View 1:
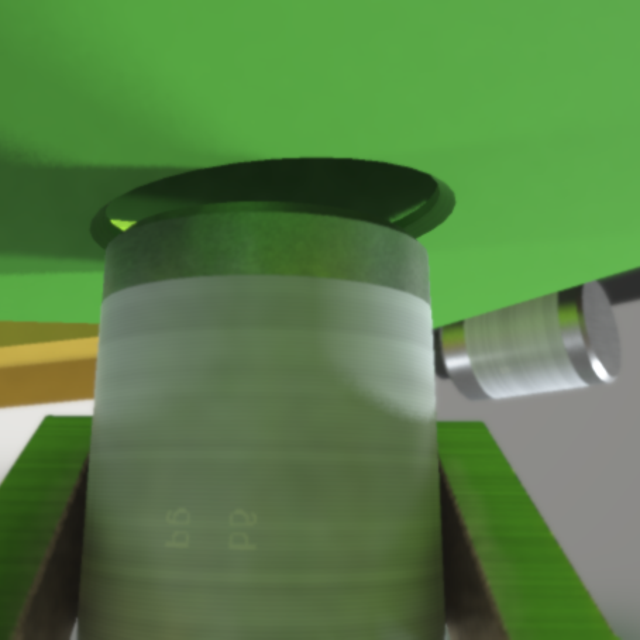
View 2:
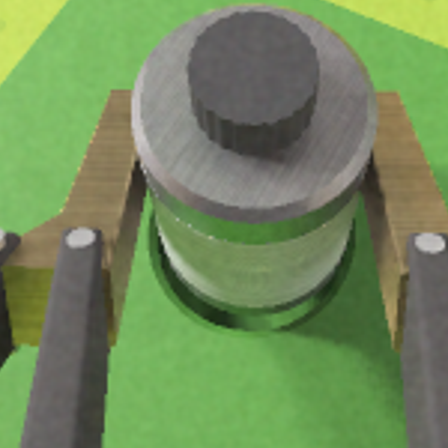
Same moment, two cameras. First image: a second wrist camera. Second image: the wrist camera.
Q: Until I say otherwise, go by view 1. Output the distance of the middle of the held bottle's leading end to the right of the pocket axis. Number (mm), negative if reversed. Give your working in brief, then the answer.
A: Leading end at [267, 248], pocket at [273, 226]
Gap along the axis ≈ 3.2 mm
Pushed straight in, it lands at [265, 227]
Its miss has a component of 8.1 px left
Scale that way ≈ 6.79 px/mm
Offset = 8.1 / 6.79 = 1.2 mm
Answer: -1.2
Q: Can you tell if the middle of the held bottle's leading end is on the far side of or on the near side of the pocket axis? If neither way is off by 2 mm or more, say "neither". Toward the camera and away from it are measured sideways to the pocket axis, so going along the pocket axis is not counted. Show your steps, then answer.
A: View 1: leading end at [267, 248], pocket at [273, 226]
View 2: leading end at [253, 222], pocket at [250, 228]
Let g be the gap along the axis, d the offset away from view 1's camera, and s the offset to the right in view 1
s ≈ -1.2 mm
In view 1 it looks 3.1 mm out along the axis: 0.95 g + 0.3 d = 3.1
In view 2 it looks 1.1 mm out along the axis: 0.34 g + 0.91 d + 0.22 s = 1.1
Solving: g = 3.2 mm, d = 0.3 mm
Answer: neither
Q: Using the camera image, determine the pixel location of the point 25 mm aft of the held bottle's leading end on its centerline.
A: [264, 423]
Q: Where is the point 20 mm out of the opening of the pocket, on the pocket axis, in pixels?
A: [285, 362]
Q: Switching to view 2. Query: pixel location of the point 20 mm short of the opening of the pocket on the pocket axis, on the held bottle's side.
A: [241, 198]
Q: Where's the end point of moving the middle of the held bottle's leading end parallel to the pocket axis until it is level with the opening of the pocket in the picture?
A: [254, 226]
